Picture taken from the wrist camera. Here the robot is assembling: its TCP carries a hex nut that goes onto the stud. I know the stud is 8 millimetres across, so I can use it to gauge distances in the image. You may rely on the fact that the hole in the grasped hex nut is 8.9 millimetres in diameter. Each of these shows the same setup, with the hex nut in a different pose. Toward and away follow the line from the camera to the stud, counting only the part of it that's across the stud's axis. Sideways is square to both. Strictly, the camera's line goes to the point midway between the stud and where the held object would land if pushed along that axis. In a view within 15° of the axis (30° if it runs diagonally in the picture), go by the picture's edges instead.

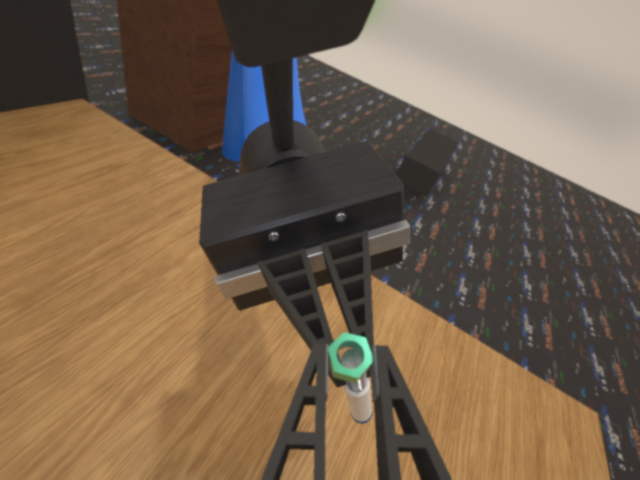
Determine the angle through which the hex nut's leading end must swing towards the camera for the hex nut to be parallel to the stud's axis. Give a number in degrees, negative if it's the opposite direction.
5

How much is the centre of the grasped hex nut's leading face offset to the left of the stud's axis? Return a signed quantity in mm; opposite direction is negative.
1.4

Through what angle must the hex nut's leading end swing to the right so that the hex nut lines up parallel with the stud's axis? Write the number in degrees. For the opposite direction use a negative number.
8

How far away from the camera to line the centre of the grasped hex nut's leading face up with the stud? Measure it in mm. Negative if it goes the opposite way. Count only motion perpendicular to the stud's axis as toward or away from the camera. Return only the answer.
0.6
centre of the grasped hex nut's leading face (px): [348, 360]
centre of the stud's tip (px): [352, 359]

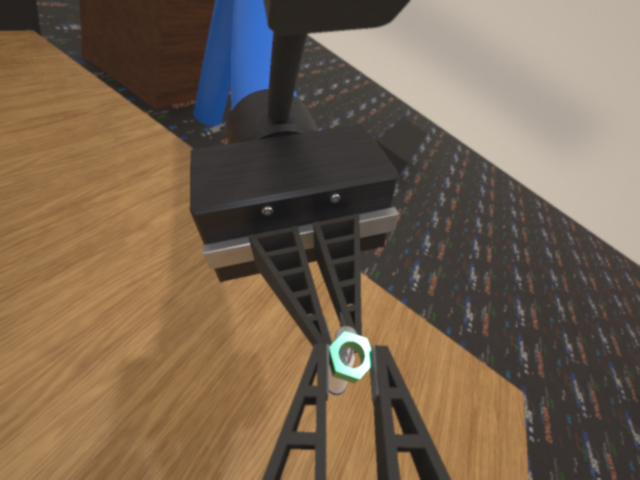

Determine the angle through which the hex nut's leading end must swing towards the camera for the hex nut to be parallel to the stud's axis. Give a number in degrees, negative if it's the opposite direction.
-2

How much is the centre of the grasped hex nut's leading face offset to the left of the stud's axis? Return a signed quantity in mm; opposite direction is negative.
-2.2

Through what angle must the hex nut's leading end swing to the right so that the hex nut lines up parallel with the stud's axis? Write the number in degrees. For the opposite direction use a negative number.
7

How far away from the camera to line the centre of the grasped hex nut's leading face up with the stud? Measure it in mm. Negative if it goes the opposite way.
8.8
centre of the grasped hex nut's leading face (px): [347, 360]
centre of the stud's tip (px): [346, 336]

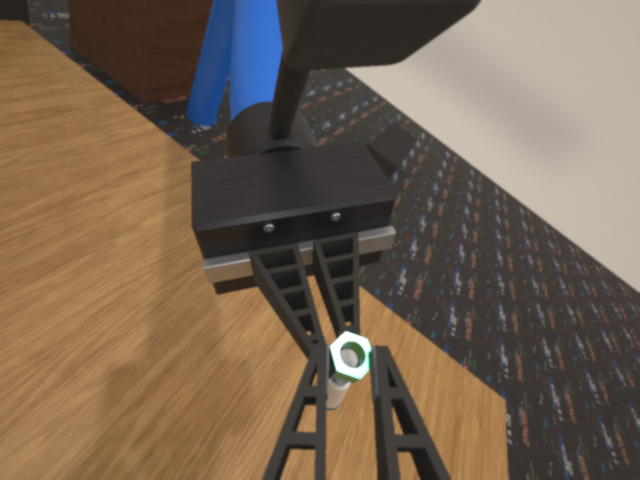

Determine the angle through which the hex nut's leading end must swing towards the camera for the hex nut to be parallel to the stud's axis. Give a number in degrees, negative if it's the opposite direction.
-4

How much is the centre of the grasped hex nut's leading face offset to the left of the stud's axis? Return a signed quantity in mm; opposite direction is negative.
0.0

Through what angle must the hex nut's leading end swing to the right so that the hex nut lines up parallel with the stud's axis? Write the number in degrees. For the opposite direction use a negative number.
9

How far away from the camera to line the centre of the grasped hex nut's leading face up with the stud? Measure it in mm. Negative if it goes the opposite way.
3.9
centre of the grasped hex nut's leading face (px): [346, 360]
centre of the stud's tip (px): [347, 359]

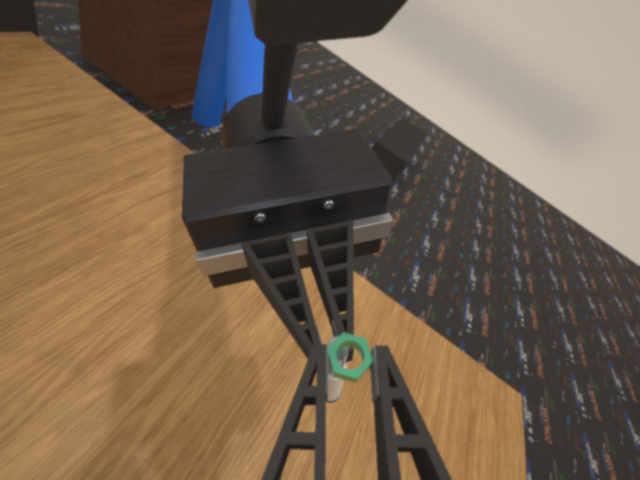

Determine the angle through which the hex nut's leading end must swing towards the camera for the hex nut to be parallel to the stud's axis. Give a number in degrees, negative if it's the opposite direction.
2

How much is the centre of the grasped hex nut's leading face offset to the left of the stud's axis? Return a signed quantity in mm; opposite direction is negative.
-4.7

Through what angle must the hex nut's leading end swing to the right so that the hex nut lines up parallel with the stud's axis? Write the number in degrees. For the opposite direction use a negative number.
-1

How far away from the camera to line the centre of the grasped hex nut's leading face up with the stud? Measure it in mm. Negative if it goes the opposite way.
4.7
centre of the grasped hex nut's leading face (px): [348, 360]
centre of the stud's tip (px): [337, 346]

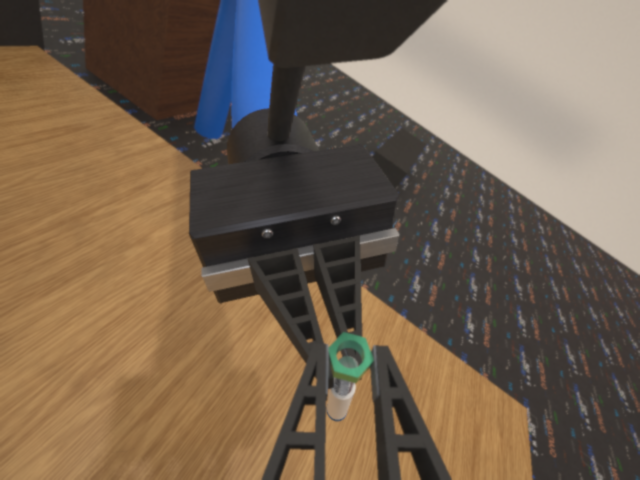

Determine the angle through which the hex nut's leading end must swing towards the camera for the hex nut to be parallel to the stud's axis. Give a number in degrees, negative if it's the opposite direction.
0

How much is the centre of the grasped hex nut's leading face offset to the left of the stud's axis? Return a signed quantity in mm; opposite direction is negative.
0.0

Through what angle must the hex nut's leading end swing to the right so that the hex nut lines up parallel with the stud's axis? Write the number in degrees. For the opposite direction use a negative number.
0

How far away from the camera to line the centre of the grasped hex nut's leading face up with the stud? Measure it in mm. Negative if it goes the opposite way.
-0.1
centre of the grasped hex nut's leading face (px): [348, 361]
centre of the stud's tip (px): [347, 366]

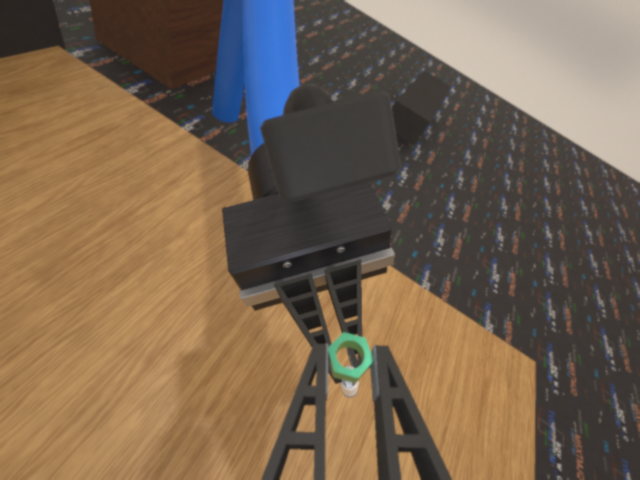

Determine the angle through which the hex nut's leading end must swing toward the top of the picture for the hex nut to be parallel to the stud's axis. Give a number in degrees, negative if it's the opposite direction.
7

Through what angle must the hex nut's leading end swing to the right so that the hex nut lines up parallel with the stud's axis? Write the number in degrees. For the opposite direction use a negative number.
5

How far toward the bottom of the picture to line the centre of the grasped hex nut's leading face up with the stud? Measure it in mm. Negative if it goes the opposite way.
-3.8
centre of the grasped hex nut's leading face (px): [348, 360]
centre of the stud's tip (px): [349, 373]

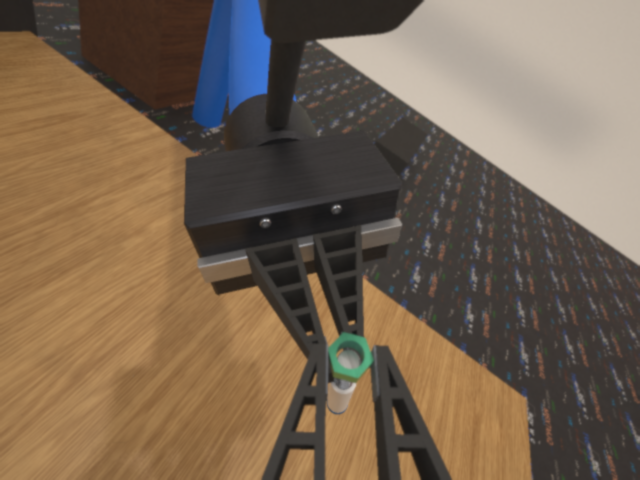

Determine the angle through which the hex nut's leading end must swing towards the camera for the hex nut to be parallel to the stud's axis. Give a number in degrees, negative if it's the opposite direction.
0

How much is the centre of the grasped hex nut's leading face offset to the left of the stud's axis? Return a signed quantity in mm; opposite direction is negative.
0.0

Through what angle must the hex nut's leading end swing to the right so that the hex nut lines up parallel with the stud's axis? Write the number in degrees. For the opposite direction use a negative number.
0

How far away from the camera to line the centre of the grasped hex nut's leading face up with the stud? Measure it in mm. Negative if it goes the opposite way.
0.0
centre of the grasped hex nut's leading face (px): [348, 360]
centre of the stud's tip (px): [348, 361]

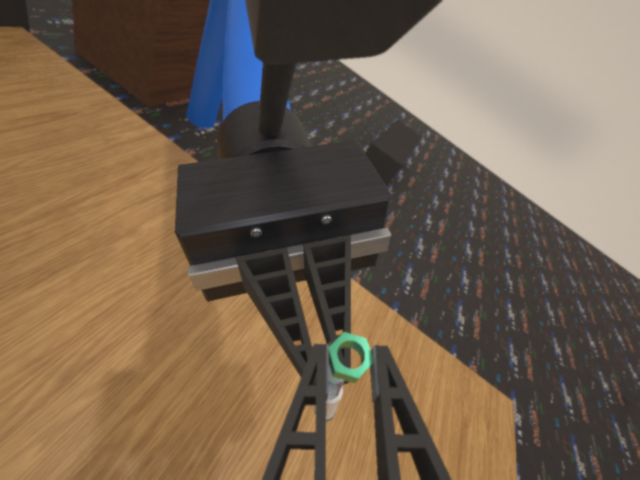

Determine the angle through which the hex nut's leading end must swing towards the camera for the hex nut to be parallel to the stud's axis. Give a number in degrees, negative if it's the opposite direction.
-1

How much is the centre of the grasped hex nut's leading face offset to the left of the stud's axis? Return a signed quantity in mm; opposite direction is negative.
-3.1

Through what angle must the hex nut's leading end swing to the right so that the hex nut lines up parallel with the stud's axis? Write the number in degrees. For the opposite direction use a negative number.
3

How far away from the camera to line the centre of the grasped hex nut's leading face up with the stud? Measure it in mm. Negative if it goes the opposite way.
-3.6
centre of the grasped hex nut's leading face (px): [347, 360]
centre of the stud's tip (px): [334, 372]
